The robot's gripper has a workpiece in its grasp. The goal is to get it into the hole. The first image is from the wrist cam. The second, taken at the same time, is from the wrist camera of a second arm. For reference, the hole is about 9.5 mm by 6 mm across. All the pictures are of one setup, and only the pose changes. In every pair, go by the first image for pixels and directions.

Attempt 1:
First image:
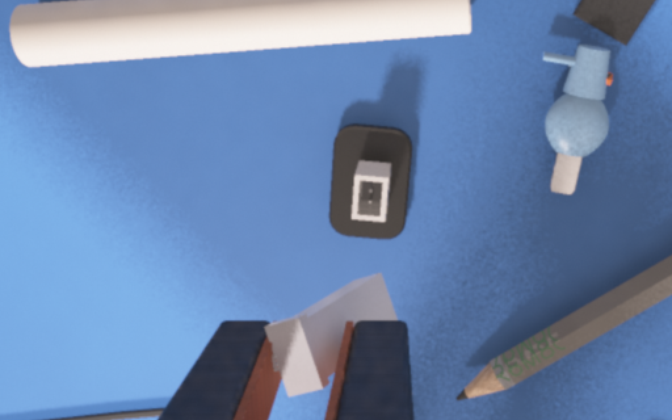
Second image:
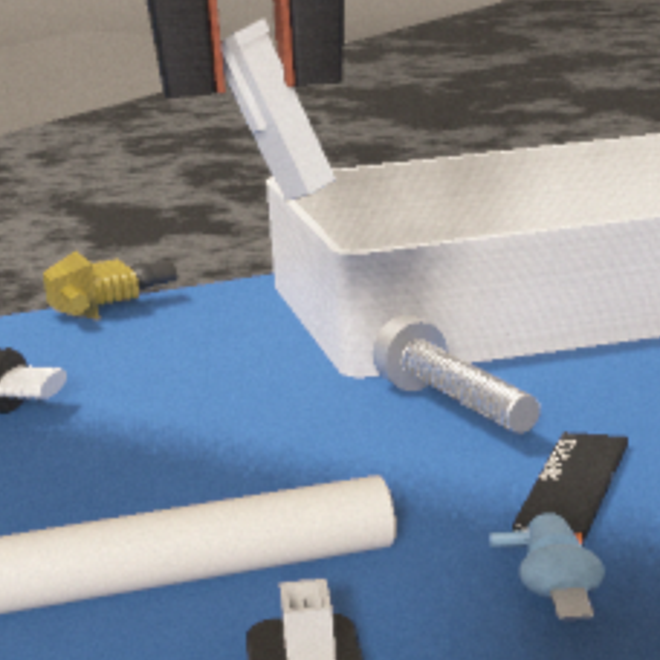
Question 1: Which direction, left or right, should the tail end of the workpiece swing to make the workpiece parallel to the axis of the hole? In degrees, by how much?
23° right

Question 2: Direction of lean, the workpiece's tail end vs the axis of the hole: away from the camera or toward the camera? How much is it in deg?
5° toward
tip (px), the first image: [377, 300]
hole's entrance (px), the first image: [369, 198]

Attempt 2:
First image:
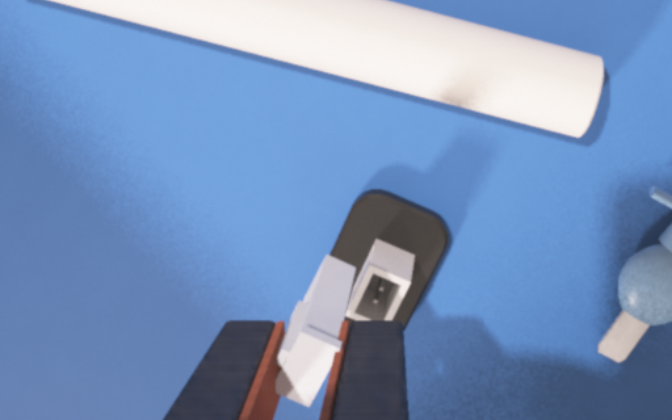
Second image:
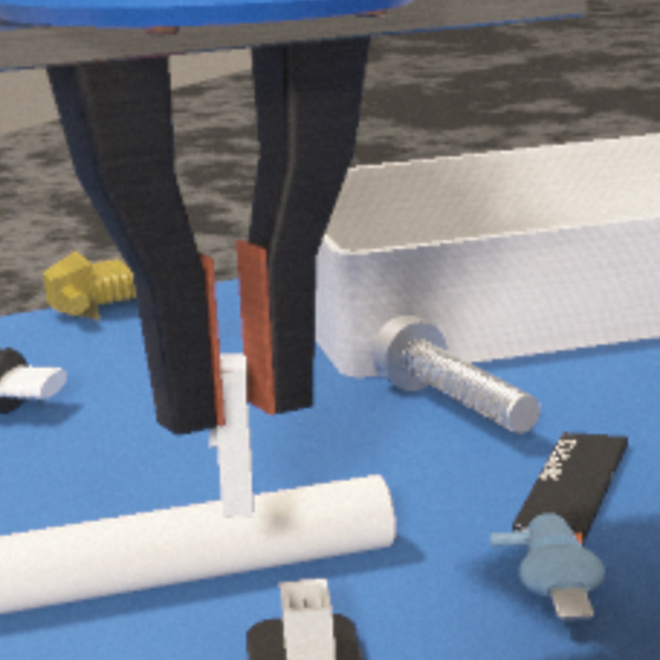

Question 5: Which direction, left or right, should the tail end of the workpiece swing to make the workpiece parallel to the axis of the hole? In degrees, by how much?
2° left

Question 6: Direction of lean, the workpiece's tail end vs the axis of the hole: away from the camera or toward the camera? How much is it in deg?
1° toward
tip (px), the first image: [330, 281]
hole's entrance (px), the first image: [377, 299]
